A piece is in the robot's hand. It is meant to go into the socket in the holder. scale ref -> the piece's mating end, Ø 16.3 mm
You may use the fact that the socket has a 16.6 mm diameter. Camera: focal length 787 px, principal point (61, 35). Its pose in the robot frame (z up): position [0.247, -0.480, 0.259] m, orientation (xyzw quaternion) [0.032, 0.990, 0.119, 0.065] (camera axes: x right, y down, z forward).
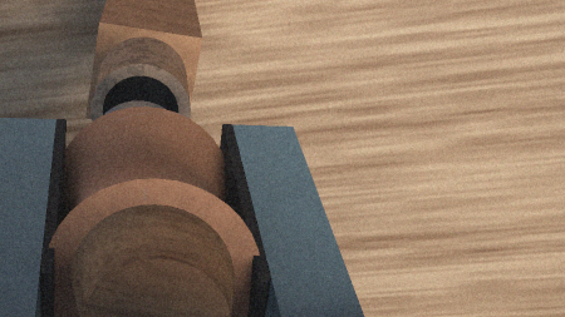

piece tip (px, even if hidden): (137, 142)

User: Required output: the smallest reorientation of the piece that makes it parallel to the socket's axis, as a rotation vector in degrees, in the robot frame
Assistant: [1, 4, 0]
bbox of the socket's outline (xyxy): [102, 75, 178, 147]
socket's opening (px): (140, 111)
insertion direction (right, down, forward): [0.12, -0.24, 0.96]
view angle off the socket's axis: 19.5 degrees
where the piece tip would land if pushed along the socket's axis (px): (141, 86)

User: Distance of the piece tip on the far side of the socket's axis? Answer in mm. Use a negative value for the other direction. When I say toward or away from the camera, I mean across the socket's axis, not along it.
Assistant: -6

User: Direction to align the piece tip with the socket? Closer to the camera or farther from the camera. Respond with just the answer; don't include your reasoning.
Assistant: farther
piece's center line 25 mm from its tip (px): (144, 208)
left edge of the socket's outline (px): (102, 108)

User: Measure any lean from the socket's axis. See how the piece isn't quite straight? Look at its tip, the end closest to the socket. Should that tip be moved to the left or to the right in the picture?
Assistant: Right

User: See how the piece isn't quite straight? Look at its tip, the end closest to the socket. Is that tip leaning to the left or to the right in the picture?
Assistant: Left

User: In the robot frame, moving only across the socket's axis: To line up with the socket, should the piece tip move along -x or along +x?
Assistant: +x
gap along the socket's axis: 33 mm

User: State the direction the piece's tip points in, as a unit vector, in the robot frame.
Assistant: [0.07, -0.02, -1.00]
